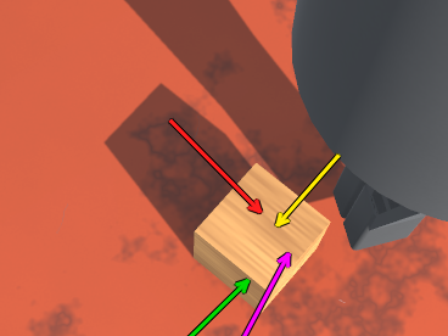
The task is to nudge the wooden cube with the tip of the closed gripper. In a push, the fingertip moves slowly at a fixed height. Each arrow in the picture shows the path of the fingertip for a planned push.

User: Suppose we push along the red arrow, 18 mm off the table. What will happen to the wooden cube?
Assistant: It slides, and turns clockwise by about 35° (seen from above).
